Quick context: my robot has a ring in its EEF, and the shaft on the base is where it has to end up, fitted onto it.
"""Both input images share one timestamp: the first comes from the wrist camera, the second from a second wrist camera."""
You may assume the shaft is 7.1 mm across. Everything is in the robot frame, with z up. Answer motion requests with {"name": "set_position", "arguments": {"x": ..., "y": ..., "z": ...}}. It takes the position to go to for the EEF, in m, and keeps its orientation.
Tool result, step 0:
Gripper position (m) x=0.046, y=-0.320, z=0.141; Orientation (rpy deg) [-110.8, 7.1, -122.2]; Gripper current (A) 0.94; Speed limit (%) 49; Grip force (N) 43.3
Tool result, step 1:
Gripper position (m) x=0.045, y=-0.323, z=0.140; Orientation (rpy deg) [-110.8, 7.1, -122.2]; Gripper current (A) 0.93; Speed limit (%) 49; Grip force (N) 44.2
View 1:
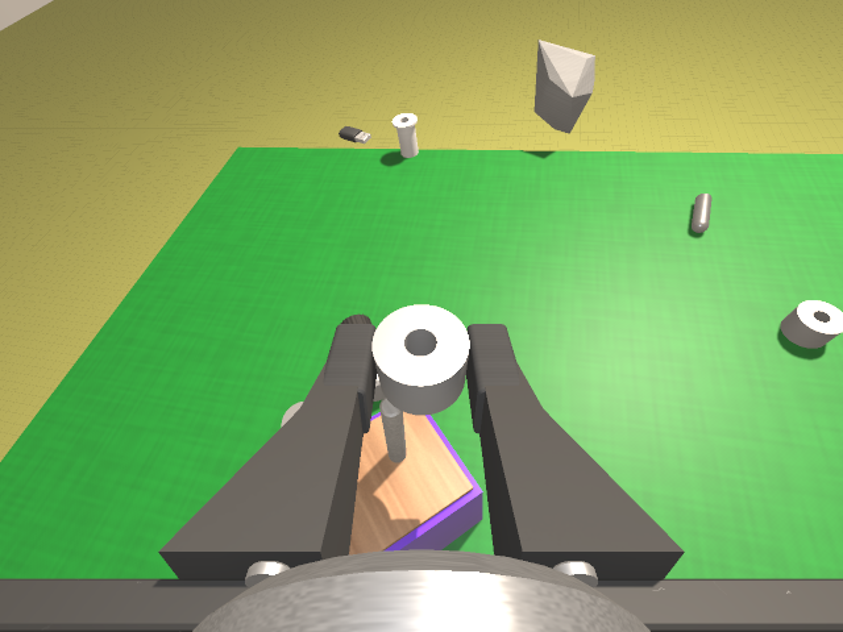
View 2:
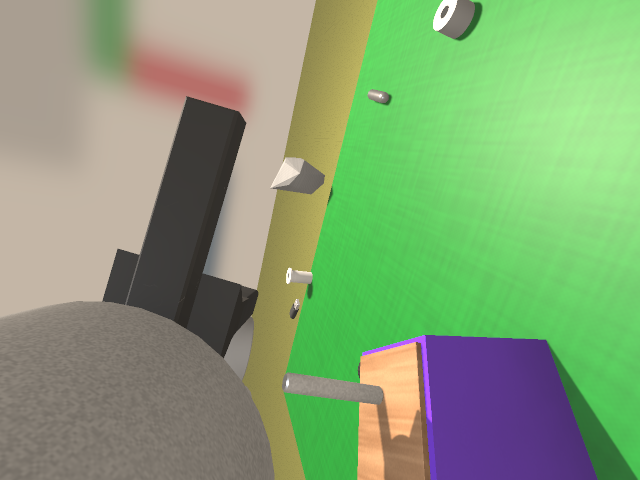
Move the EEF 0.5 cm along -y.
{"name": "set_position", "arguments": {"x": 0.045, "y": -0.328, "z": 0.140}}
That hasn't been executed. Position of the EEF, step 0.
x=0.046, y=-0.320, z=0.141
